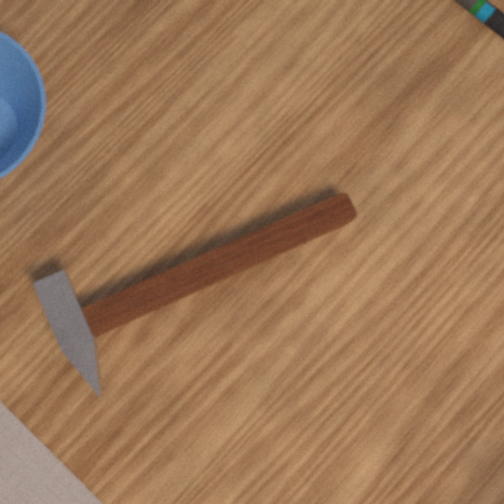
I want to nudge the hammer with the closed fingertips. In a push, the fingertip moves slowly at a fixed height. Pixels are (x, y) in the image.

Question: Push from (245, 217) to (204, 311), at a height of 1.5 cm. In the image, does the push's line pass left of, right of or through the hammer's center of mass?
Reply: Right of it

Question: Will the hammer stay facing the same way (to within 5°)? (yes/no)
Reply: no
